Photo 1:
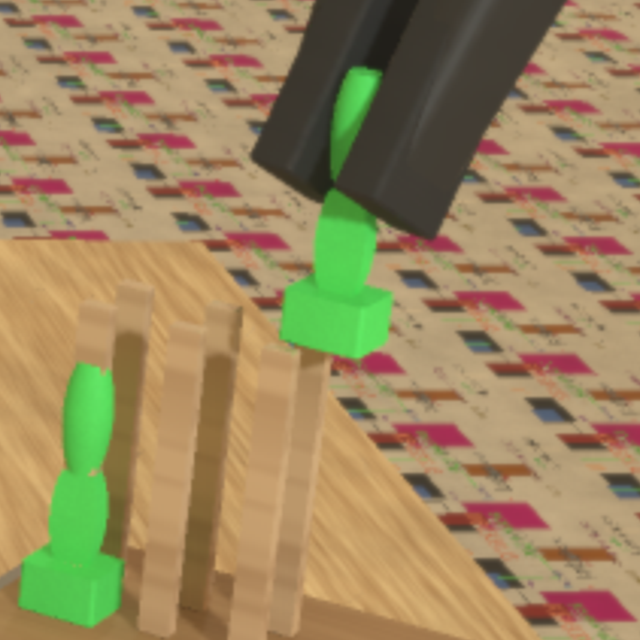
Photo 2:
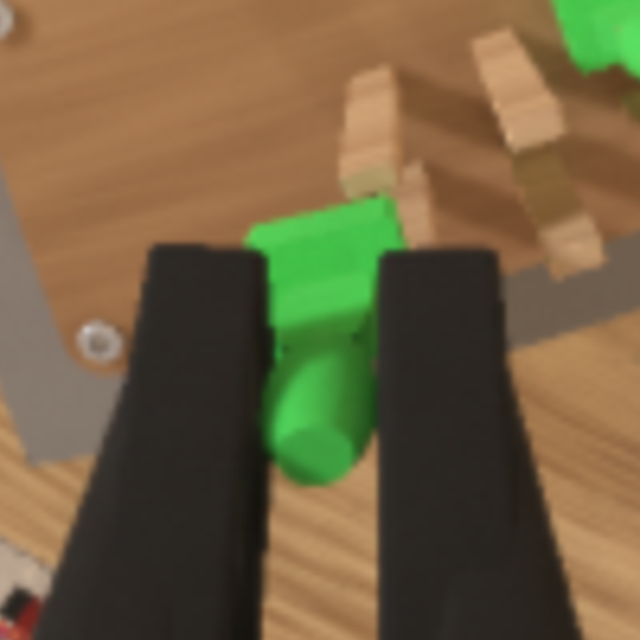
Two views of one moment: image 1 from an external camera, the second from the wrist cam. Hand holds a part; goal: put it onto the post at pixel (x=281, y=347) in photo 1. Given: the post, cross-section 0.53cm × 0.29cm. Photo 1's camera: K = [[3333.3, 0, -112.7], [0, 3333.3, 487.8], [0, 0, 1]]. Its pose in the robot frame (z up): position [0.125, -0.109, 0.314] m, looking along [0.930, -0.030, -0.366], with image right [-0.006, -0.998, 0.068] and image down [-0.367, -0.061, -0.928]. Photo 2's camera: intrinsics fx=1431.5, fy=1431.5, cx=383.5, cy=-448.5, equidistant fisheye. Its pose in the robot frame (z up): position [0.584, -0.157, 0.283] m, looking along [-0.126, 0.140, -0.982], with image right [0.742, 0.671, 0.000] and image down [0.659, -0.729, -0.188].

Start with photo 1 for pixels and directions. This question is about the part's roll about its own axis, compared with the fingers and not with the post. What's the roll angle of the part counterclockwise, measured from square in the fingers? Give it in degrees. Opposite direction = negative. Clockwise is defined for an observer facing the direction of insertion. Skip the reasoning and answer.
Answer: 15

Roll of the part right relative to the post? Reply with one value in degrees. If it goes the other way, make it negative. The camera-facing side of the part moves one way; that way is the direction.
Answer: -2

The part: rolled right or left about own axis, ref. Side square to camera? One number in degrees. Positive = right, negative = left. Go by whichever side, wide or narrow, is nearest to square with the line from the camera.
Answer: -23

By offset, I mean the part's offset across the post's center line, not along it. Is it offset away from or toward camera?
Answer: Away

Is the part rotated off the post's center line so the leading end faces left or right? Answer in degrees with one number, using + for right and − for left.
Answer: 0

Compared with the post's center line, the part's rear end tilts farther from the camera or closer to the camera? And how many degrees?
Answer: 0 deg
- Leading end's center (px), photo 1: (332, 341)
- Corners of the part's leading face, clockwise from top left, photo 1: (276, 340), (308, 323), (388, 343), (357, 361)
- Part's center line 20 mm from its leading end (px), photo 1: (348, 216)
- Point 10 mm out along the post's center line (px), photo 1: (288, 285)
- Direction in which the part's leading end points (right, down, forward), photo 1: [-0.07, 0.93, 0.37]
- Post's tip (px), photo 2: (371, 180)
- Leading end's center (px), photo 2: (336, 265)
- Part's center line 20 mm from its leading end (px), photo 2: (327, 339)
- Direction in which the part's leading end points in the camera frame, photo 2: [0.00, 0.19, 0.98]
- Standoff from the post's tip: 0.4 mm
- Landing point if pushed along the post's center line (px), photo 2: (336, 264)
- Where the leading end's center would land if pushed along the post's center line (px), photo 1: (332, 344)

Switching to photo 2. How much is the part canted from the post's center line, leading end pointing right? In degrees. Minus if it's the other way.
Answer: 0
